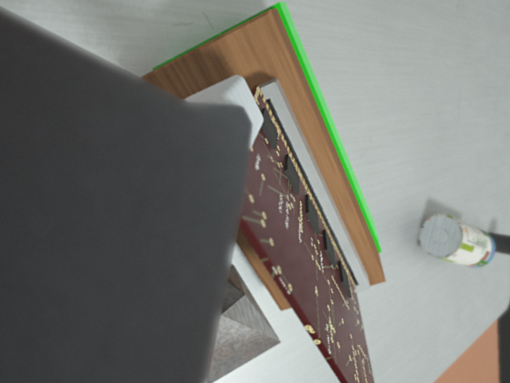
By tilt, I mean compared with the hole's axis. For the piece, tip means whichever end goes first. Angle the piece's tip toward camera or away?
away
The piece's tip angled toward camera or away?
toward
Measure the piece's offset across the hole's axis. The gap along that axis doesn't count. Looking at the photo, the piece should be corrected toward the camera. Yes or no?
No
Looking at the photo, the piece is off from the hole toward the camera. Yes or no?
Yes
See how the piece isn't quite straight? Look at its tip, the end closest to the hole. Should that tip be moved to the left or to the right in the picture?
Right
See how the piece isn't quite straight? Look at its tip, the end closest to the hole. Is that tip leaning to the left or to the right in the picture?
Left
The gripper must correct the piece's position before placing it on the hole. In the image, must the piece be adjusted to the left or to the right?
To the right
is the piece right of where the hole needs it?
no
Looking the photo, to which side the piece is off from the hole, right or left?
Left
